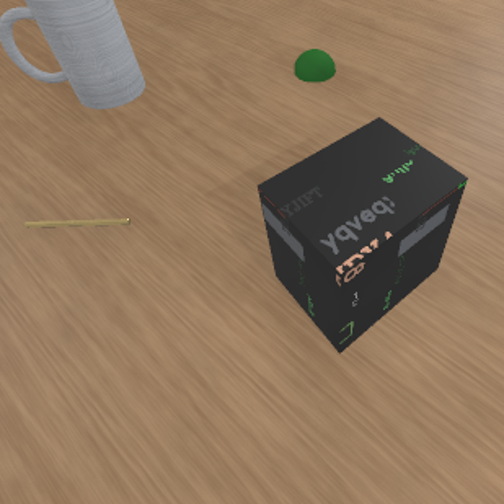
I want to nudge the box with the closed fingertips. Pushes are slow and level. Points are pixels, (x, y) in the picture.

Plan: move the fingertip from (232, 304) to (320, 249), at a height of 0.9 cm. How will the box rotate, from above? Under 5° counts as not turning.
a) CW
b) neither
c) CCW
a
